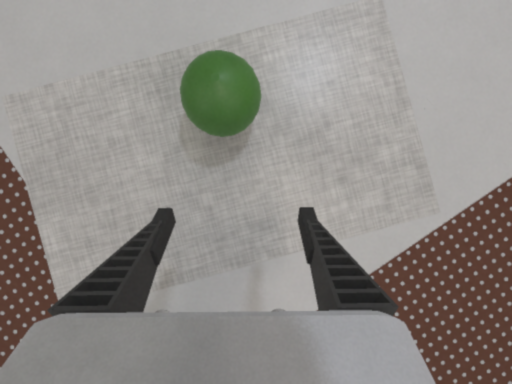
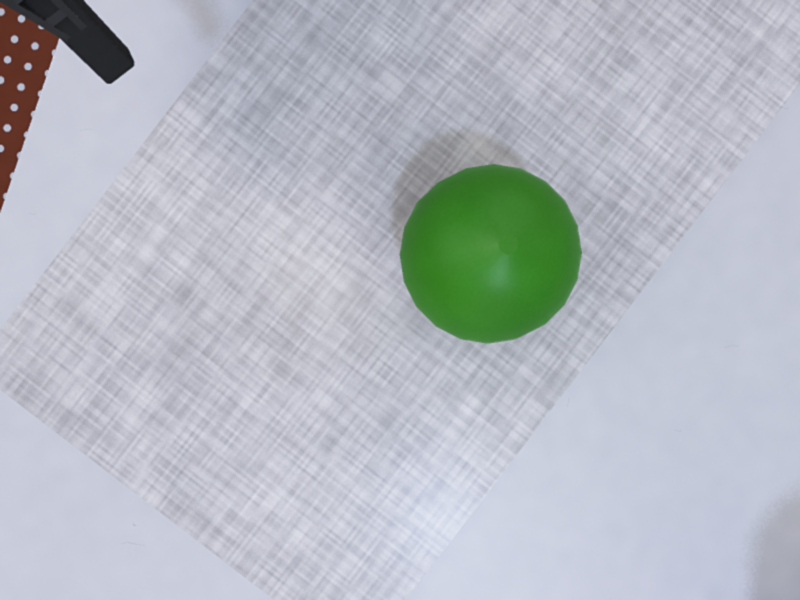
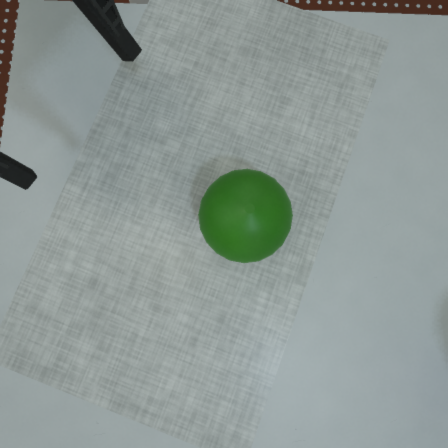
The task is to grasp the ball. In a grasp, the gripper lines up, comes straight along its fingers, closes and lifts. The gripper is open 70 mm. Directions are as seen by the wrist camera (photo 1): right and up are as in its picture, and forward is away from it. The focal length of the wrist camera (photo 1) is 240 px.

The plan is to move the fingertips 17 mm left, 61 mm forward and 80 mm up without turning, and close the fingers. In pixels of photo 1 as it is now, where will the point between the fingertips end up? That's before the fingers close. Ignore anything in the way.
[222, 109]

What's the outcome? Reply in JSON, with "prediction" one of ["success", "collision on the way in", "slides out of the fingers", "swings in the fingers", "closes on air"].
{"prediction": "success"}

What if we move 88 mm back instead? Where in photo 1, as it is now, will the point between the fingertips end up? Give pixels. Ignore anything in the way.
[202, 256]

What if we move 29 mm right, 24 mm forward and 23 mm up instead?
[283, 176]

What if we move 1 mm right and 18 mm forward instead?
[240, 212]

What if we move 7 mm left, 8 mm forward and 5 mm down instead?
[226, 222]

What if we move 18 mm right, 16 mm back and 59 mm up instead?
[269, 99]

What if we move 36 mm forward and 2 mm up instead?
[240, 206]

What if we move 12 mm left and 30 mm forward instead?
[222, 210]

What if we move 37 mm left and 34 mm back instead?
[143, 222]
